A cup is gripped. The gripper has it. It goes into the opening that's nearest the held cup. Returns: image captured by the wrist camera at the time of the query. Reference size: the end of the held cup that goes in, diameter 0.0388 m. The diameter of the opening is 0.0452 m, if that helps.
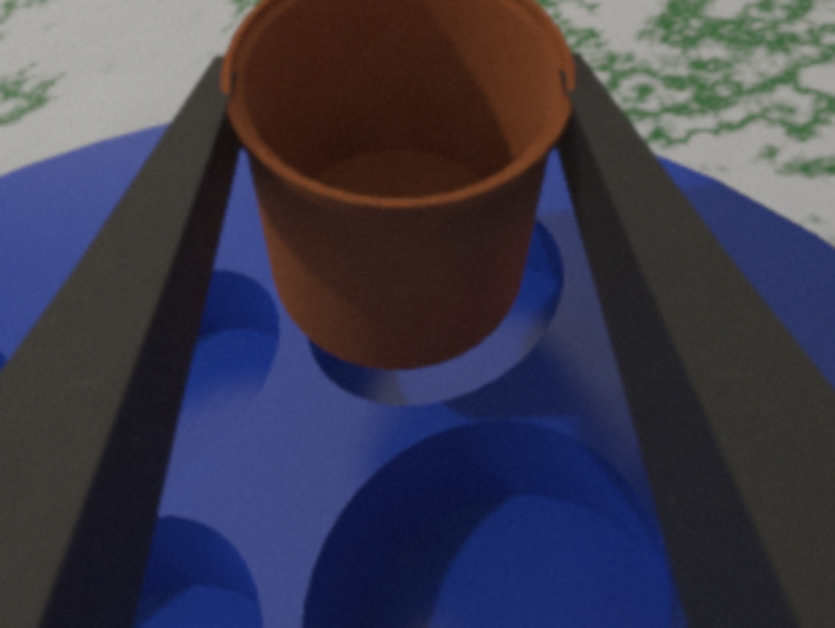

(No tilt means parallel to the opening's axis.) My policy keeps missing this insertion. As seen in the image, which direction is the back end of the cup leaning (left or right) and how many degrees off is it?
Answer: Right, 13 degrees
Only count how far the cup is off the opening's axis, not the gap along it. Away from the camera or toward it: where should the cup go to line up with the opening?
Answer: Away from it
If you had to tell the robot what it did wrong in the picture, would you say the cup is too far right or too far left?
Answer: I'd say it's too far left.
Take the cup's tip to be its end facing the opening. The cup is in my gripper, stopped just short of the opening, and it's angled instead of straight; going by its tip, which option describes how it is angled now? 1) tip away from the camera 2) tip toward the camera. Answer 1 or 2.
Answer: 1
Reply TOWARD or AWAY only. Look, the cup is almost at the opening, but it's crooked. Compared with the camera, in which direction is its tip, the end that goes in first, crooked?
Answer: AWAY
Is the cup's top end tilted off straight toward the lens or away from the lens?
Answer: Toward the lens, 17 degrees.
